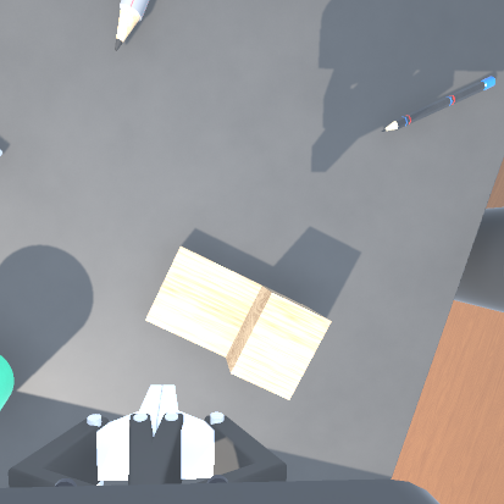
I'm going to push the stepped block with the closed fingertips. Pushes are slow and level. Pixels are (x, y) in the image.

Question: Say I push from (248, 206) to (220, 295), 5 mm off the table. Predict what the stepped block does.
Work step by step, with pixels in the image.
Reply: In the image, it goes mostly down.
The center of mass is at (250, 326). Projected to the push's height, it's at (247, 321).
The push's line passes left of the center of mass.
Pushing down, left of the center of mass, turns it counterclockwise.
Answer: It slides, and turns counterclockwise by about 20° (seen from above).
